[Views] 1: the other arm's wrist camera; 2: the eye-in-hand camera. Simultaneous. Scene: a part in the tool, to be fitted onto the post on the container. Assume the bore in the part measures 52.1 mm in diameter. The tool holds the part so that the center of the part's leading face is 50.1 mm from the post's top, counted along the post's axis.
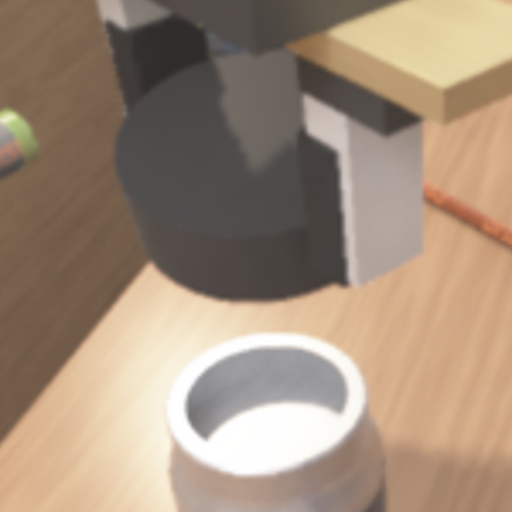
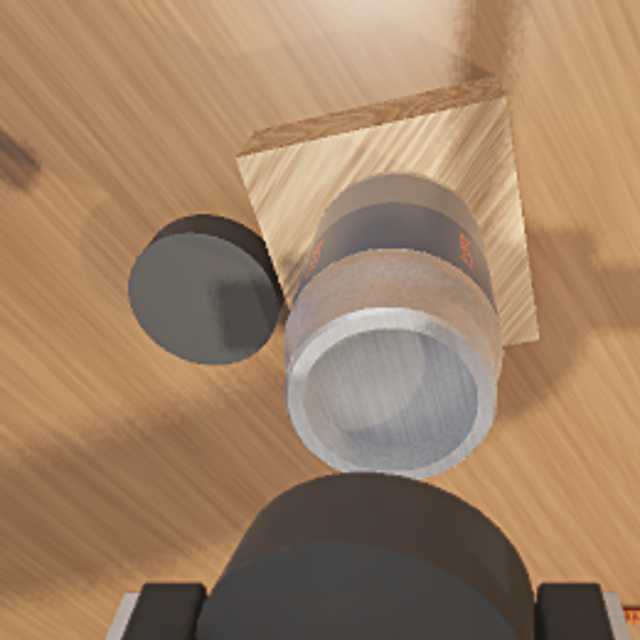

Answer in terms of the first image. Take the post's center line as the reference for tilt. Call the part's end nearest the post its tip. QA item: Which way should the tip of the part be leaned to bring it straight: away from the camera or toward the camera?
The tip should be leaned 11° toward the camera.
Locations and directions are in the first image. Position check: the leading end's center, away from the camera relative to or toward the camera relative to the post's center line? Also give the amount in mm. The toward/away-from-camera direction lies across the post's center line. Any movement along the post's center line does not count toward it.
3.7 mm away
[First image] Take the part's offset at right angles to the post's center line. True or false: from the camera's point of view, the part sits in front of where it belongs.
False
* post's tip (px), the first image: (266, 396)
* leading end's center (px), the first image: (265, 207)
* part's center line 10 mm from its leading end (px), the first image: (259, 170)
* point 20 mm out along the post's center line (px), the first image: (255, 333)
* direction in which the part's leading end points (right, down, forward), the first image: [0.06, 0.54, 0.84]
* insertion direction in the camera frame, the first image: [0.05, 0.69, 0.72]
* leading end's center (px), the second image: (382, 597)
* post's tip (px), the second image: (390, 404)
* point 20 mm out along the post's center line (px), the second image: (387, 459)
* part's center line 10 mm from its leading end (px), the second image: (371, 638)
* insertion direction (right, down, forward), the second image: [0.00, -0.56, 0.83]
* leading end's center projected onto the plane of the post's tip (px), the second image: (391, 430)
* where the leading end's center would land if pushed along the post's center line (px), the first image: (290, 383)
